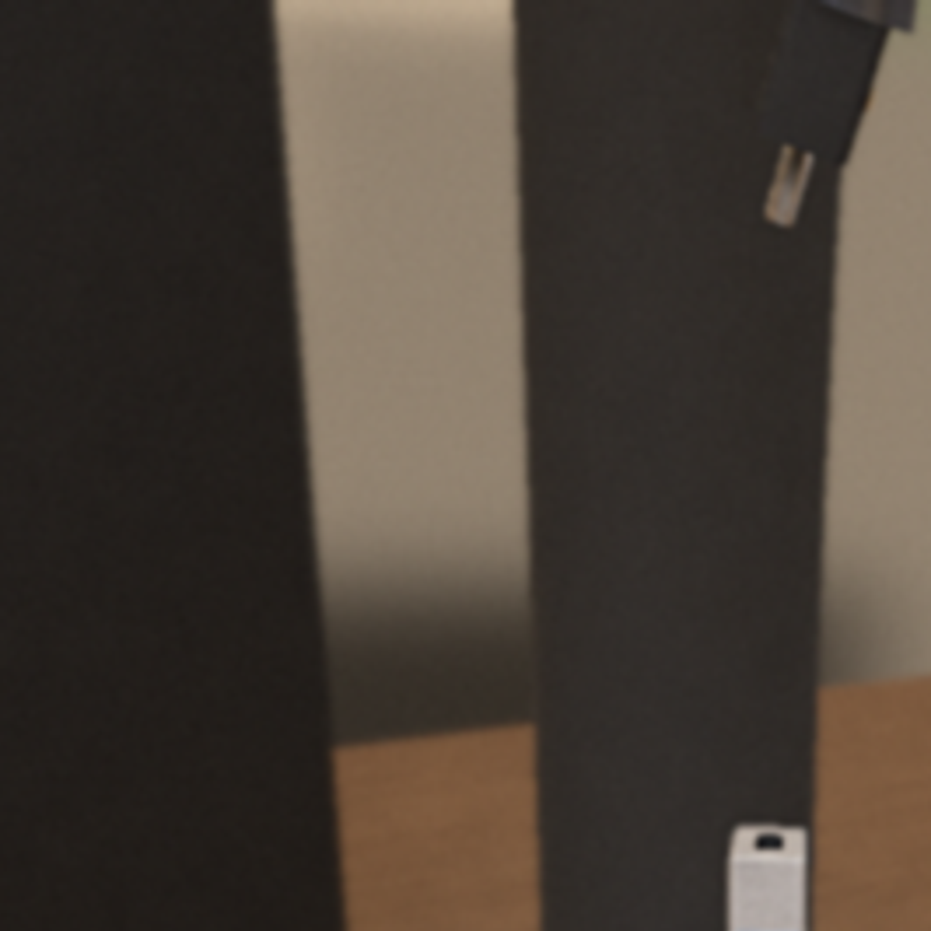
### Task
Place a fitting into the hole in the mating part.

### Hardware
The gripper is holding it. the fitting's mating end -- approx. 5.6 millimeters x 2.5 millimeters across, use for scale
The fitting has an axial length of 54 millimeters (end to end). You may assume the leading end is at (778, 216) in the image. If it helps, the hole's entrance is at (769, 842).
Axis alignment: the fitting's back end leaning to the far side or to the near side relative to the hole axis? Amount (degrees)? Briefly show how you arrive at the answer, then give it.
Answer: If it were straight, the fitting would be seen about 93° from end-on
It's seen about 80° from end-on
Its back end leans 93 - 80 = 13° to the near side, so its leading end points to the far side
Answer: near side, 13 degrees
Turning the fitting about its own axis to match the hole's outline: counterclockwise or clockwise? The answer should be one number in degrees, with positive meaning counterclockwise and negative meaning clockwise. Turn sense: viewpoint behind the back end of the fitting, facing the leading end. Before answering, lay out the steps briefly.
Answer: Across its leading end, its midline runs from (765, 211) to (792, 221)
Matched to the hole, that would run from (765, 211) to (792, 221)
So it's rolled about 0°
Answer: 0
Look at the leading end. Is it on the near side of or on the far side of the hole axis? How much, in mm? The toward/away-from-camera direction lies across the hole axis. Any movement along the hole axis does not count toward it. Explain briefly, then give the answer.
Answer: Leading end at (778, 216), hole at (769, 842)
Gap along the axis ≈ 59.6 mm
Pushed straight in, it lands at (771, 859)
Its miss has a component of 17.0 px to the near side
Scale that way ≈ 2.98 px/mm
Offset = 17.0 / 2.98 = 5.7 mm
Answer: near side, 5.7 mm
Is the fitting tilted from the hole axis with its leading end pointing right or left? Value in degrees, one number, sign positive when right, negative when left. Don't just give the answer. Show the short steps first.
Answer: Leading end at (778, 216)
10 mm back along its center line: (813, 101)
If it were straight, that would be at (780, 93)
The difference has a component of 33.6 px right
At about 11.66 px/mm, that's 33.6 / 11.66 = 2.9 mm
Its back end leans asin(2.9 / 10) = 17° that way, so its leading end points left
Answer: -17
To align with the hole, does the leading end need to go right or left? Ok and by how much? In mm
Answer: left, 0.2 mm
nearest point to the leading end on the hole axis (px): (775, 219)
